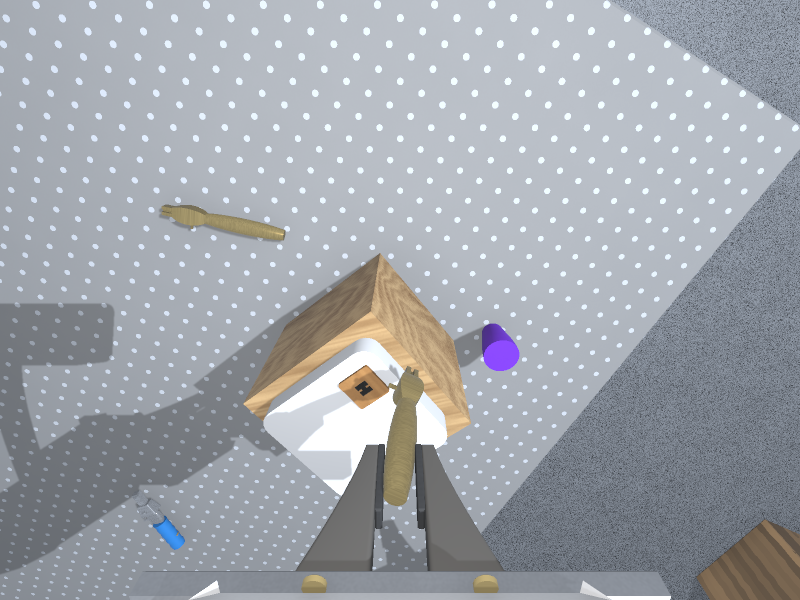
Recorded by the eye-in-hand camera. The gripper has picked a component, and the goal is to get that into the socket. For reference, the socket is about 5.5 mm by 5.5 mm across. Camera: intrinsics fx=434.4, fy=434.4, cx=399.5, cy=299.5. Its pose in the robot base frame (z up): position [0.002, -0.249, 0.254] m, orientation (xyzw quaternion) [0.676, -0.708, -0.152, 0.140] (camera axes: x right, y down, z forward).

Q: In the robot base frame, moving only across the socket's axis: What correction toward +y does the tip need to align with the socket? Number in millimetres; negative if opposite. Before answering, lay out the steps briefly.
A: Move to the right ≈ -19.5 mm, along [-0.11, -0.99, 0.00]
Move away from the viewer ≈ 11.9 mm, along [-0.99, 0.11, 0.00]
y: -19.5 × -0.99 + 11.9 × 0.11 = 20.6 mm
Answer: 20.6

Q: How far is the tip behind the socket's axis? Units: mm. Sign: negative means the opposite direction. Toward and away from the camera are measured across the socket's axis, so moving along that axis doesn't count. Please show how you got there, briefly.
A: Tip at [410, 372], socket at [363, 388]
Gap along the axis ≈ 3.8 mm
Pushed straight in, it lands at [410, 367]
Its miss has a component of 23.3 px toward the viewer
Scale that way ≈ 1.96 px/mm
Offset = 23.3 / 1.96 = 11.9 mm
Answer: -11.9

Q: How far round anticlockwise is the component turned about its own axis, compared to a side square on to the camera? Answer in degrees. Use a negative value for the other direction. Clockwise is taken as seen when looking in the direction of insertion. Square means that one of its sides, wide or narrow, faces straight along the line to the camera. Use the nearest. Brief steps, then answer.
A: Across its tip, its midline runs from [404, 370] to [416, 375]
Square to the camera, that would run from [404, 372] to [416, 373]
So it's rolled about 17° clockwise
Answer: -17

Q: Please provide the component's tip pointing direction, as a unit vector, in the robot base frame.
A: [-0.10, -0.07, -0.99]

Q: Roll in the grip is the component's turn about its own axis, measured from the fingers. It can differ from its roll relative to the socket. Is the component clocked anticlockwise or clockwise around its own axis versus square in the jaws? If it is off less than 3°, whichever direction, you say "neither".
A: Clockwise

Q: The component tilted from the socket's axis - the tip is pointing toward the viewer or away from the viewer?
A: Away

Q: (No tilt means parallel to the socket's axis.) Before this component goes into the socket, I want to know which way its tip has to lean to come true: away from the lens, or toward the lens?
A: Toward the lens

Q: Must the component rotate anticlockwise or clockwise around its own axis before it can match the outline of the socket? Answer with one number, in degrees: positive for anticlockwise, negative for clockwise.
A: -29

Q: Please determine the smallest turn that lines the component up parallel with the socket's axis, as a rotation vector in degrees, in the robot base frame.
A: [4, -6, 0]

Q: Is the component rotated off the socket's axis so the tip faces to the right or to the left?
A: Right

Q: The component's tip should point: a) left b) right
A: a

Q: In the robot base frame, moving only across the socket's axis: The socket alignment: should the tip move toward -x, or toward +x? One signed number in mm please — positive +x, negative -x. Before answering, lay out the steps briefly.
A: Move to the right ≈ -19.5 mm, along [-0.11, -0.99, 0.00]
Move away from the viewer ≈ 11.9 mm, along [-0.99, 0.11, 0.00]
x: -19.5 × -0.11 + 11.9 × -0.99 = -9.6 mm
Answer: -9.6
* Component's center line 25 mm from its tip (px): [406, 405]
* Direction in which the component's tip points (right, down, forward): [0.08, -0.31, 0.95]
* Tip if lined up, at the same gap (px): [363, 393]
